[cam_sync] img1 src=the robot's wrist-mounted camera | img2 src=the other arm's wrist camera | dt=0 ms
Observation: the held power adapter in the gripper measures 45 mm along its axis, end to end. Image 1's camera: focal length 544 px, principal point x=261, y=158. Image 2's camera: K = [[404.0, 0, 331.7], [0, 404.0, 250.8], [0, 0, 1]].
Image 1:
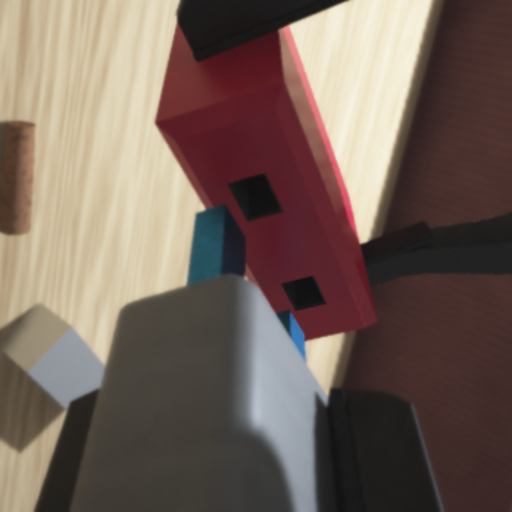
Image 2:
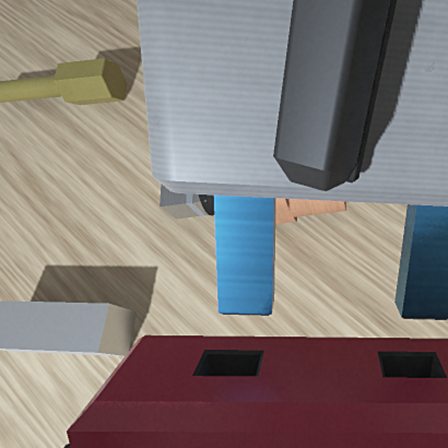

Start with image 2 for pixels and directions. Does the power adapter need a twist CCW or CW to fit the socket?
It needs a 3° twist CW.
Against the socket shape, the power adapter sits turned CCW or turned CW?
CCW
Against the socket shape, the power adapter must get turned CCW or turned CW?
CW
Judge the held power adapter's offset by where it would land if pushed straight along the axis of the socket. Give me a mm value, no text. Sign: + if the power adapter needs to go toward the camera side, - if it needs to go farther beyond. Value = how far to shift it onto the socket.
3.6
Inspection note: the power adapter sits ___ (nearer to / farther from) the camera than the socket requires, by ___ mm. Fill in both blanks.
Farther from, 3.6 mm
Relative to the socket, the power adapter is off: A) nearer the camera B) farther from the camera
B
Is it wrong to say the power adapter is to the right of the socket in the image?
No
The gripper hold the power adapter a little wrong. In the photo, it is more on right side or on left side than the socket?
Right side
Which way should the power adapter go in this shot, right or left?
It should go left.
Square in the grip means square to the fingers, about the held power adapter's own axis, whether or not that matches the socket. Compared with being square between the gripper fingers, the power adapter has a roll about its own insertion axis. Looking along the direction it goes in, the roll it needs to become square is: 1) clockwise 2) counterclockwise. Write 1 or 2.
1
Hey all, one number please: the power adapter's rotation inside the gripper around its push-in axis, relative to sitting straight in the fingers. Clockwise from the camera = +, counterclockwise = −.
-24°
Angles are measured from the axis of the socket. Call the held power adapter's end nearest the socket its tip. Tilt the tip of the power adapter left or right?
Right
